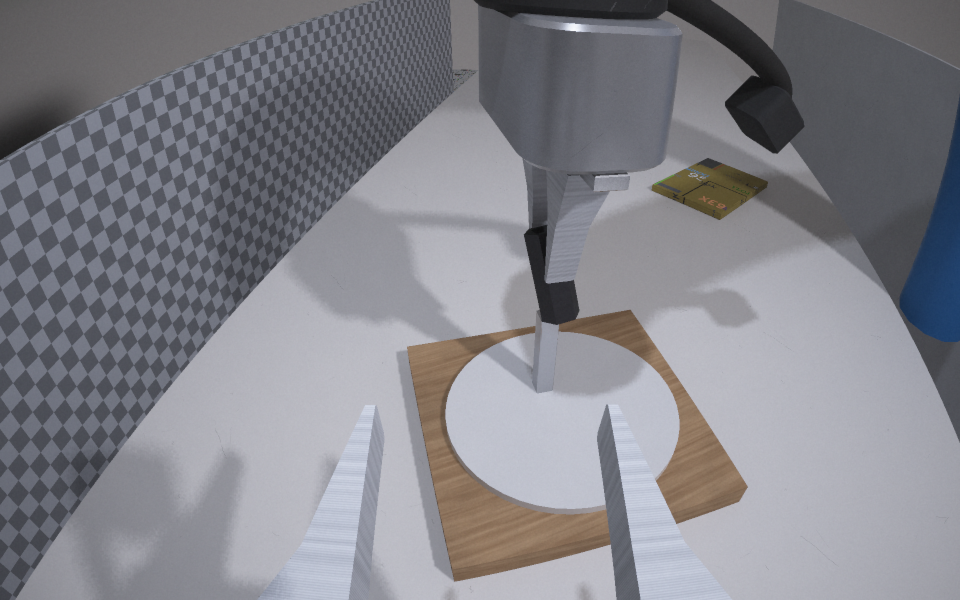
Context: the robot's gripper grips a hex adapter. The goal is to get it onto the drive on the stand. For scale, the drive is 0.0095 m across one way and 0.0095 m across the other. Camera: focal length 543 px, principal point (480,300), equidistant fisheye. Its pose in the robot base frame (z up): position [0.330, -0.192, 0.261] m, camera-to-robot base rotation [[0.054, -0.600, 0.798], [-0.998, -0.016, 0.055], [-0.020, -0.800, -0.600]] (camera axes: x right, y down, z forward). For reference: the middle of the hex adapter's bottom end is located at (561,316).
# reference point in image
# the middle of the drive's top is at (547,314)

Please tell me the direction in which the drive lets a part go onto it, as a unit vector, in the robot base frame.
[0.00, 0.00, -1.00]
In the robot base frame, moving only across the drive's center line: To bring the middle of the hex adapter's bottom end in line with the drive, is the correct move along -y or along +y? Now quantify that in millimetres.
6 mm +y
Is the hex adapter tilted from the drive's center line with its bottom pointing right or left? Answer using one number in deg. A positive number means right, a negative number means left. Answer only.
15
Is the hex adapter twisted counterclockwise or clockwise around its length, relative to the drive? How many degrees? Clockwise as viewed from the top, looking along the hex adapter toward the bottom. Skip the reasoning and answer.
1° clockwise
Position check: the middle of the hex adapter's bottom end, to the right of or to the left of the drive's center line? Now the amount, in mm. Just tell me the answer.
7 mm right
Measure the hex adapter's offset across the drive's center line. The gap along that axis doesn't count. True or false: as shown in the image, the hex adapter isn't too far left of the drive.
True
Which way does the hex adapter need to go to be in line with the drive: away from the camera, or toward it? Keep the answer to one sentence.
It needs to go away from the camera.
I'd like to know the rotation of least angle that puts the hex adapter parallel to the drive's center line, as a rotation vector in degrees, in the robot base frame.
[13, -16, 0]
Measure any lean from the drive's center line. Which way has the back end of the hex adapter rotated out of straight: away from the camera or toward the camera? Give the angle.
Away from the camera, 15°
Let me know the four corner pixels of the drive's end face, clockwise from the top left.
(536,310), (553,307), (560,319), (541,322)
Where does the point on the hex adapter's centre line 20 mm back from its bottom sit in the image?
(553,278)
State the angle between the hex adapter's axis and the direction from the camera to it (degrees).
67
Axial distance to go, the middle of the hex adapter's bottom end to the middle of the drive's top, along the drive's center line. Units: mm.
3 mm
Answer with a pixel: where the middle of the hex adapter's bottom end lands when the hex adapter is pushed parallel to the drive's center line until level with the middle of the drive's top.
(560,322)
